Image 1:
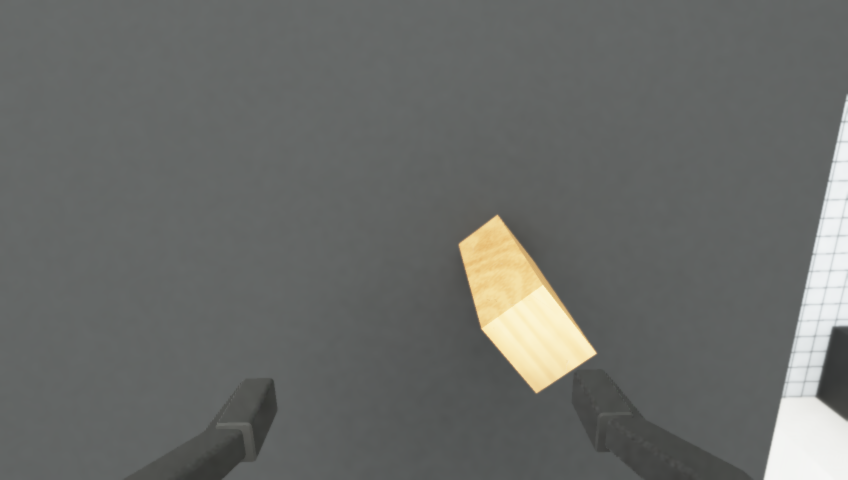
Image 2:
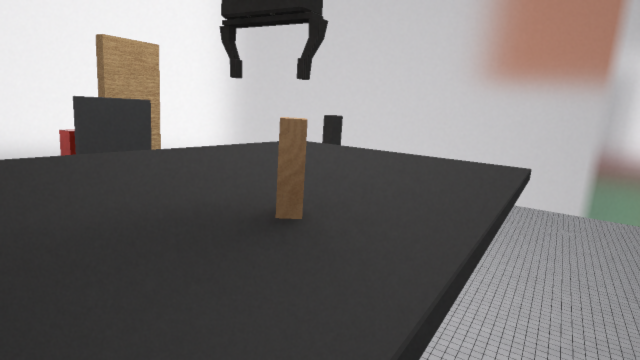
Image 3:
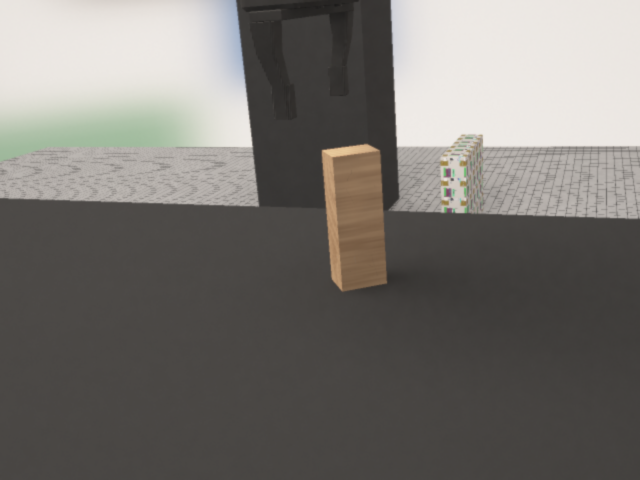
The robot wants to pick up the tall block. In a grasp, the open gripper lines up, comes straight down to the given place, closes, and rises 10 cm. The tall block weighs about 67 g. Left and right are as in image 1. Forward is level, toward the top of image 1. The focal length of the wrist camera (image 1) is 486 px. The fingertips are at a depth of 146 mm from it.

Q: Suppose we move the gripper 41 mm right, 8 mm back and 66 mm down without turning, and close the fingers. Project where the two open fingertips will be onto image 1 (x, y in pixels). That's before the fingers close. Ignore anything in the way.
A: (413, 319) and (617, 314)

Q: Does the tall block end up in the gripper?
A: Yes
